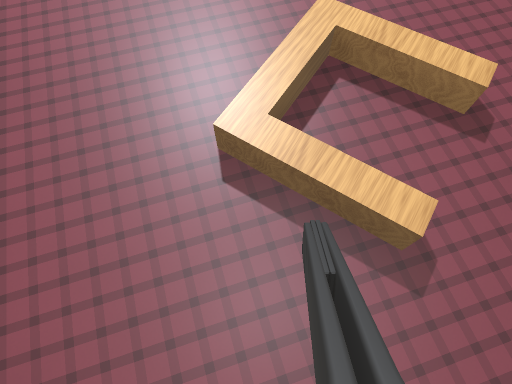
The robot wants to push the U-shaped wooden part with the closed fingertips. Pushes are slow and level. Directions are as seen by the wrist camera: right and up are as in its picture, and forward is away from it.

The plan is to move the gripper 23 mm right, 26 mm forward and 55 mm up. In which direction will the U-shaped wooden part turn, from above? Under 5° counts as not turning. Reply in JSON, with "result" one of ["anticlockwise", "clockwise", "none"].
{"result": "anticlockwise"}

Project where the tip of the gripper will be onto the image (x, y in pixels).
(352, 111)

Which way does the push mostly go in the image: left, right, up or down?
up

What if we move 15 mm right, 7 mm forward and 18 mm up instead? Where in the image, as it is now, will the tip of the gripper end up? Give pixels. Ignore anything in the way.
(346, 188)

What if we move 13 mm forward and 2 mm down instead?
(308, 234)

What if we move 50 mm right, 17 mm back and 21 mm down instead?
(467, 301)
